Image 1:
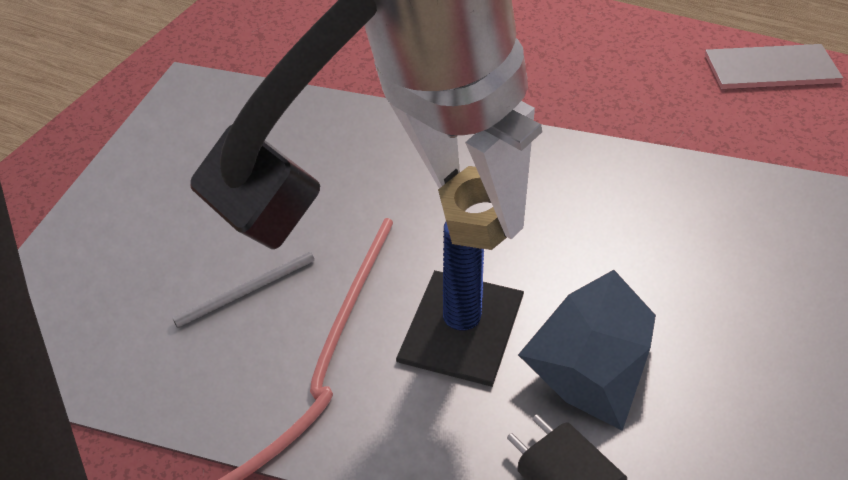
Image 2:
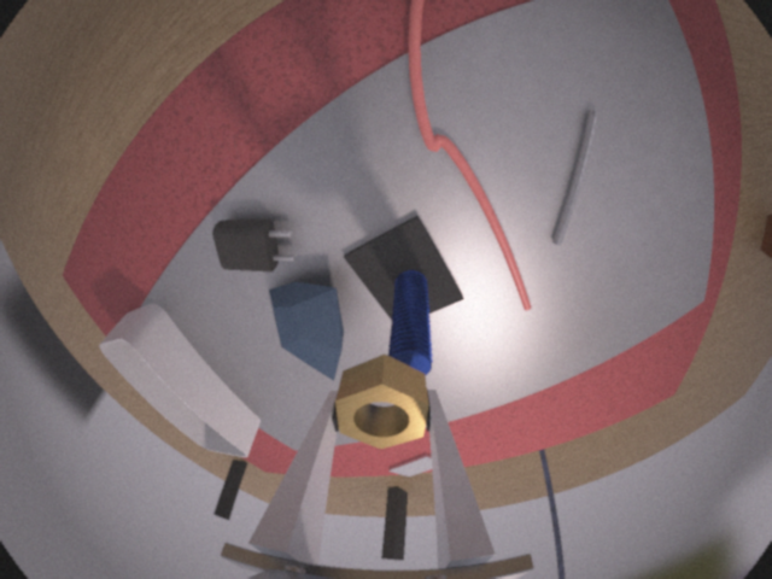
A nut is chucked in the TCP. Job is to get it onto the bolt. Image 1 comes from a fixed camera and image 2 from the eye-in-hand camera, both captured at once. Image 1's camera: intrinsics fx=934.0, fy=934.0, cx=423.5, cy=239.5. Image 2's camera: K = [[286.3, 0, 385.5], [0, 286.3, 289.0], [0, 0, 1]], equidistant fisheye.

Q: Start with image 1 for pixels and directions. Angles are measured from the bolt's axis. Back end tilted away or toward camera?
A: toward
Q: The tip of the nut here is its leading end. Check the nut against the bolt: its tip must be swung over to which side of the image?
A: Left
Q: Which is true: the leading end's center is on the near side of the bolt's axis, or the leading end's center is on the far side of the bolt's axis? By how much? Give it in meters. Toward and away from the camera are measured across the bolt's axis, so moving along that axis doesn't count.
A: Near side, 0.0075 m
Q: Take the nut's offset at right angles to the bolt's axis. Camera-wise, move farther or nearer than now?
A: Farther
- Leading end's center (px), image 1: x=482, y=219
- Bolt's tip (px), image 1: x=464, y=226
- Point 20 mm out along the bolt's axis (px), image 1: x=464, y=200
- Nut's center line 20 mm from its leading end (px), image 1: x=477, y=195
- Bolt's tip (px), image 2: x=409, y=367
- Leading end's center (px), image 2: x=383, y=389
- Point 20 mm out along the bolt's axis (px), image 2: x=408, y=399
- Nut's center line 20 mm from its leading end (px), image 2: x=381, y=420
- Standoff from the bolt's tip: 0.0133 m
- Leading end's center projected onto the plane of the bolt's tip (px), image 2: x=385, y=368
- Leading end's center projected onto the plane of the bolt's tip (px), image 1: x=482, y=237
